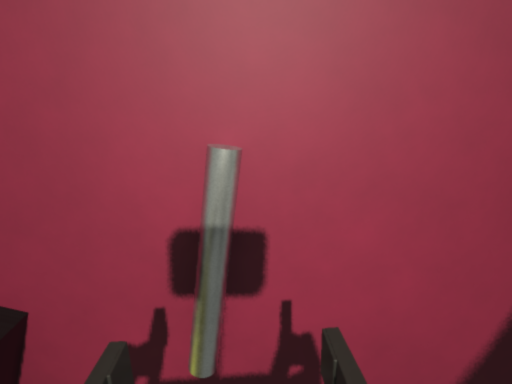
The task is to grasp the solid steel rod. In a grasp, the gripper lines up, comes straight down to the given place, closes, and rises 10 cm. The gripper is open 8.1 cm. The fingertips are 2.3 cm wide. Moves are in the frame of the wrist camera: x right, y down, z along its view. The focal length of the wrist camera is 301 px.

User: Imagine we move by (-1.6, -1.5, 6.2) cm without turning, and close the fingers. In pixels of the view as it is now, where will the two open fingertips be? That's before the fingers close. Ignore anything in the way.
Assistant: (147, 282) and (275, 275)

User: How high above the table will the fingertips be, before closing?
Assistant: 2.1 cm

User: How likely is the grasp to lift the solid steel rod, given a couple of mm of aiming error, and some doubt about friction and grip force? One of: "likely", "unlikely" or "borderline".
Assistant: unlikely

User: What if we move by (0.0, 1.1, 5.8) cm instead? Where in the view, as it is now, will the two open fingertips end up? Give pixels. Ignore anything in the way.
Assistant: (170, 327) and (300, 319)

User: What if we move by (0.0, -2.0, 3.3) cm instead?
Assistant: (156, 290) and (308, 281)

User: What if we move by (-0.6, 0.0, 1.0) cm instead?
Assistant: (127, 350) and (303, 338)

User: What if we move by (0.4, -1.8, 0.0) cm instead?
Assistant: (141, 319) and (330, 307)

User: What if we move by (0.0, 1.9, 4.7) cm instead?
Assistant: (164, 349) and (303, 340)

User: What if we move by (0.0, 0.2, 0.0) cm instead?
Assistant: (131, 369) and (321, 356)
